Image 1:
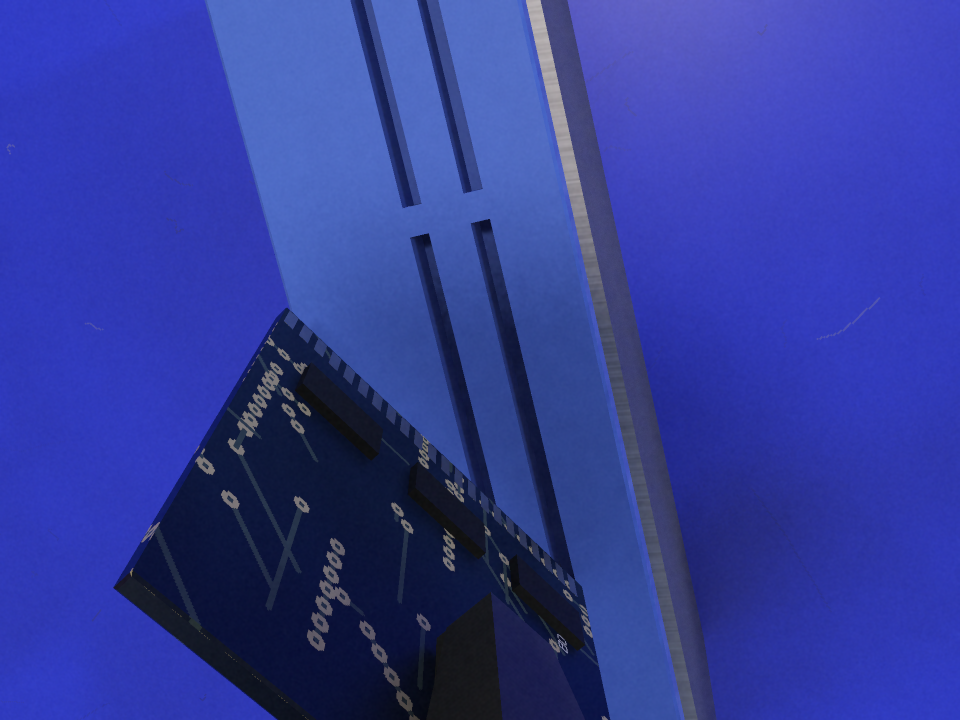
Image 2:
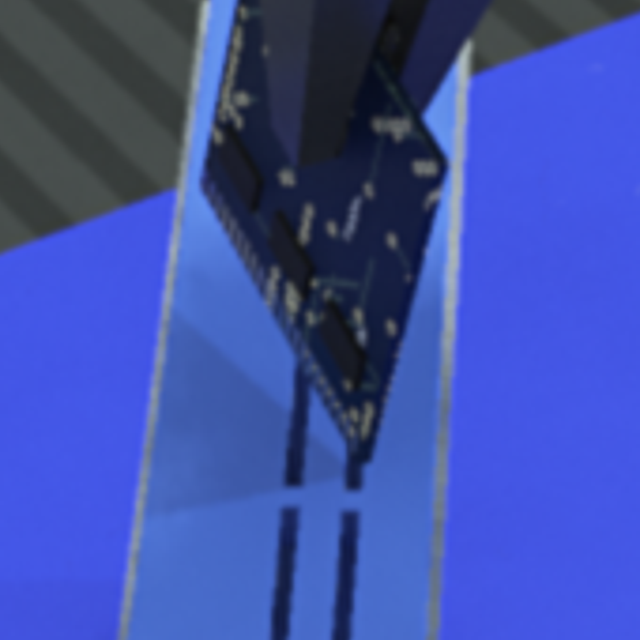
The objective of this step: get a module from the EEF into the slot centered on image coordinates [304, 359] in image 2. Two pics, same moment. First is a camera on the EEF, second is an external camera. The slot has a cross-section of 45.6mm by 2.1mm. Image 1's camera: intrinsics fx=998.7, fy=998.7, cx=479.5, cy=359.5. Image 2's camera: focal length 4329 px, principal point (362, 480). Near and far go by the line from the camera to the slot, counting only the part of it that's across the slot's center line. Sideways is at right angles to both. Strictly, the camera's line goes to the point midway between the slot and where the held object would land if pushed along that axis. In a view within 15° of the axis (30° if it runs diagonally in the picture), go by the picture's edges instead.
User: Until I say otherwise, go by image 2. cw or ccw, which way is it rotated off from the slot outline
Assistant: ccw
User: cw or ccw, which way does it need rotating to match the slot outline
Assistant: cw
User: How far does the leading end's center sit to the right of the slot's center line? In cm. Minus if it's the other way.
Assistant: -0.28
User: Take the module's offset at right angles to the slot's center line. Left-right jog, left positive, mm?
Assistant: -2.8 mm
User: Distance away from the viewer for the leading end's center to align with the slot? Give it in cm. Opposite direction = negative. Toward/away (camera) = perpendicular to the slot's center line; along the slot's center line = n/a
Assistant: 0.03
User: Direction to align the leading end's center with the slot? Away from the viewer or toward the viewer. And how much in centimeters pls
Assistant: 0.03 cm away
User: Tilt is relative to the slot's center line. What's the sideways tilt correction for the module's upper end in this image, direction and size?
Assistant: Left, 7°
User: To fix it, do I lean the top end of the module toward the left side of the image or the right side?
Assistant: Left side
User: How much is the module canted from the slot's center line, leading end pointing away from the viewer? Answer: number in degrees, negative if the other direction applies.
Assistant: 9
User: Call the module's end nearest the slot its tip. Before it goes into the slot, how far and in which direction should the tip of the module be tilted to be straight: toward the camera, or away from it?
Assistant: 9° toward the camera
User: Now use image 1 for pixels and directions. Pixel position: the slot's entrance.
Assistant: (469, 434)
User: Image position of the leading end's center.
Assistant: (436, 458)
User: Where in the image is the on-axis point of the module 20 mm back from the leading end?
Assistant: (432, 553)
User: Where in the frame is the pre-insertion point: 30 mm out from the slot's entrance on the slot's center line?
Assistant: (413, 537)
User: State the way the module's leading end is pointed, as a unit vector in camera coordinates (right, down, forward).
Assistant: [-0.02, -0.33, 0.94]
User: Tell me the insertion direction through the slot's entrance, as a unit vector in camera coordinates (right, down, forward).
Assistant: [0.14, -0.21, 0.97]
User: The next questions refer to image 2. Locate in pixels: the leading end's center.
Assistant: (282, 322)
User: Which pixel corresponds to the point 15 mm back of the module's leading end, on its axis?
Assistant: (302, 236)
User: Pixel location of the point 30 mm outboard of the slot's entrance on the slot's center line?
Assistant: (314, 155)
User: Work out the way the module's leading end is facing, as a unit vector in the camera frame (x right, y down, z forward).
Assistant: [-0.17, 0.63, 0.76]
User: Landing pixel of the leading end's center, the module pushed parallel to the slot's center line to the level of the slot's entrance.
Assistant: (280, 360)
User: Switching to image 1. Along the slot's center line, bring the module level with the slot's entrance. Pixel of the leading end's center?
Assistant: (446, 442)
